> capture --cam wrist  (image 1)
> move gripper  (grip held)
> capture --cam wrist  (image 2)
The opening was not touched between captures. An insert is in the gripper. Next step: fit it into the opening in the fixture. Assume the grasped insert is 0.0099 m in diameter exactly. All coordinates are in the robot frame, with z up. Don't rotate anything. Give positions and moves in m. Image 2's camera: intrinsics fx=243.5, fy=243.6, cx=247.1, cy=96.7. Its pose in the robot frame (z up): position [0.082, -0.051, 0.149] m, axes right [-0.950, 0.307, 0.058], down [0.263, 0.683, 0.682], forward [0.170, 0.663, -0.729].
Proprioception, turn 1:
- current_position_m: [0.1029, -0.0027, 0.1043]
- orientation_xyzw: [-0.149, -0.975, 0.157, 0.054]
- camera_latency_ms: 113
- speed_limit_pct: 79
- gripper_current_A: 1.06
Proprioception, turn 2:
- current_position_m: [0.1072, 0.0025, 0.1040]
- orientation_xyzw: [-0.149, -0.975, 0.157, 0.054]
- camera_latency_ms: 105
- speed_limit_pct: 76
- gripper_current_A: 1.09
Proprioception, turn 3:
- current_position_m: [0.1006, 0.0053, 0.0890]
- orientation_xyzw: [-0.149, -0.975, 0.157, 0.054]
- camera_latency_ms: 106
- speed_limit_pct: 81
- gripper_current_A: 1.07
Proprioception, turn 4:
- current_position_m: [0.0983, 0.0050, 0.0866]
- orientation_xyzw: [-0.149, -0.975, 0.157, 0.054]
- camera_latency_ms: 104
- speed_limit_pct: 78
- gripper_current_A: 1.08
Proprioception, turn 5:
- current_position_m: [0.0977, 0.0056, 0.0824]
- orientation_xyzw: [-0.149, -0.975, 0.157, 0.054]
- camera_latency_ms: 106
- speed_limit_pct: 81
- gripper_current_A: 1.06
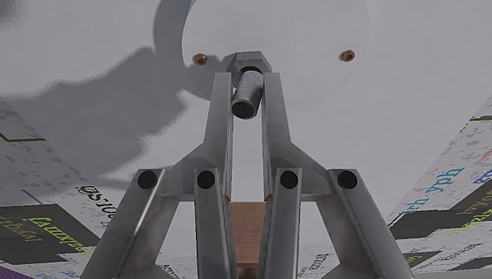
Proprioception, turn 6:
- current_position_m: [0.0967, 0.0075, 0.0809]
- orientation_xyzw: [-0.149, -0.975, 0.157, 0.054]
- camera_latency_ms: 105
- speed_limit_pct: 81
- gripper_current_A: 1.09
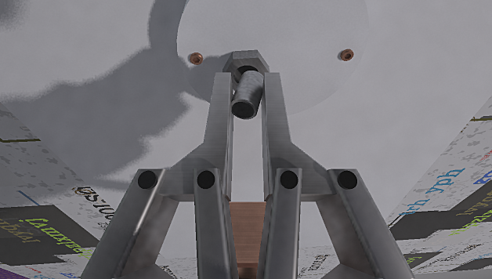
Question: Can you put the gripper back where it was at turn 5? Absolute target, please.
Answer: [0.0977, 0.0056, 0.0824]
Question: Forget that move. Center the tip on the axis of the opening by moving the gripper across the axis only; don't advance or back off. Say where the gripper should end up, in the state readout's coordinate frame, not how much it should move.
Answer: [0.1001, 0.0108, 0.0809]
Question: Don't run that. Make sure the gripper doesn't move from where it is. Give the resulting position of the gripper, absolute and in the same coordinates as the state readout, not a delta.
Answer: [0.0967, 0.0075, 0.0809]
